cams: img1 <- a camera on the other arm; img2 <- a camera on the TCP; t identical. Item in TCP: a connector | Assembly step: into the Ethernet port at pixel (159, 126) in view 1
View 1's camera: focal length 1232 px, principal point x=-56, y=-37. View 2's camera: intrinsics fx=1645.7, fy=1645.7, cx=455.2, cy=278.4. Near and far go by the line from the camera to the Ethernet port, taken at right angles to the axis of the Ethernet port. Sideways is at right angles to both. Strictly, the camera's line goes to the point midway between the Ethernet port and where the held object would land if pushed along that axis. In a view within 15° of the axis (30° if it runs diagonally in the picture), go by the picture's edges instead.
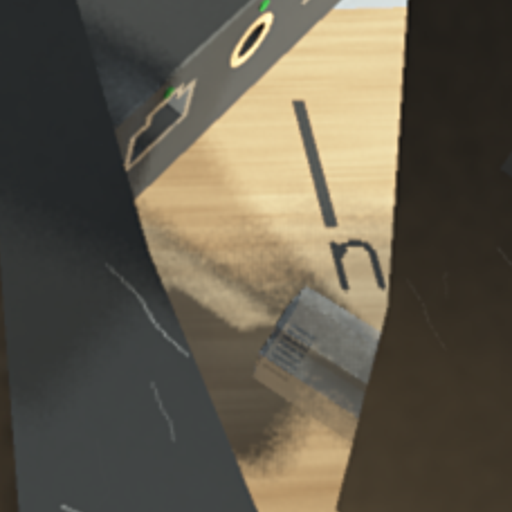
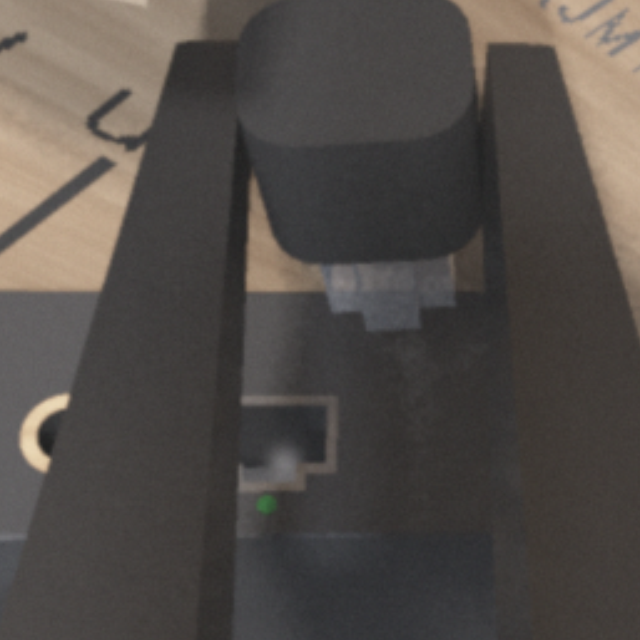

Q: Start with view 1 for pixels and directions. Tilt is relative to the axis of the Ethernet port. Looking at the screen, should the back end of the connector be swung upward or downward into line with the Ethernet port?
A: downward

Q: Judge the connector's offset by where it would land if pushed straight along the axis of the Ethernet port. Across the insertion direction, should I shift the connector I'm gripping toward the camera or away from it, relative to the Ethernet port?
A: I should shift it away from the camera.

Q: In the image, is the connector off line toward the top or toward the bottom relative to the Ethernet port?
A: Toward the bottom

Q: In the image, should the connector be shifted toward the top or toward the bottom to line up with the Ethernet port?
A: Toward the top
